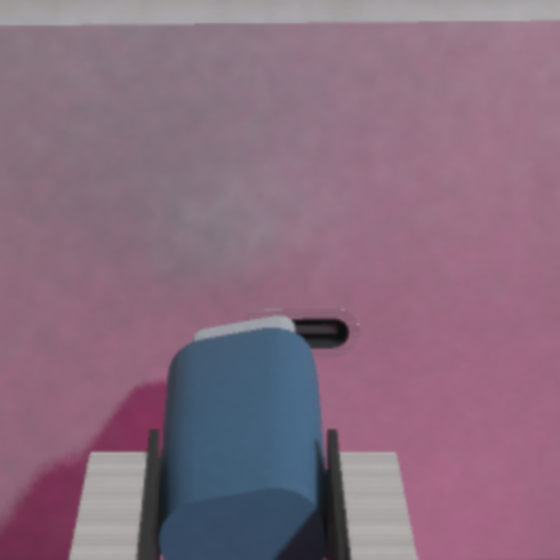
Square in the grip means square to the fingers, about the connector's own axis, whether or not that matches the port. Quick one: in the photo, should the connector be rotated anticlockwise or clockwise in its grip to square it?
It should be rotated clockwise in its grip.
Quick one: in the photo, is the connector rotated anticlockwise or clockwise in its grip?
It's rotated anticlockwise in its grip.
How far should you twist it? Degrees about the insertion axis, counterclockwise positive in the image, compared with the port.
-11.5
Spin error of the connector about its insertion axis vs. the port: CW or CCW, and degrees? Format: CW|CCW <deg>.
CCW 11.5
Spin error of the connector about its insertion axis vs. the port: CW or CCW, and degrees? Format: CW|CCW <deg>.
CCW 11.5
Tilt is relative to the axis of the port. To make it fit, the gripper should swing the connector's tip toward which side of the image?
Left
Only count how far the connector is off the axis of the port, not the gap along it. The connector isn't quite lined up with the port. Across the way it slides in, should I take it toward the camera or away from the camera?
away
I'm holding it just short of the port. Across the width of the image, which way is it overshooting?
To the left.
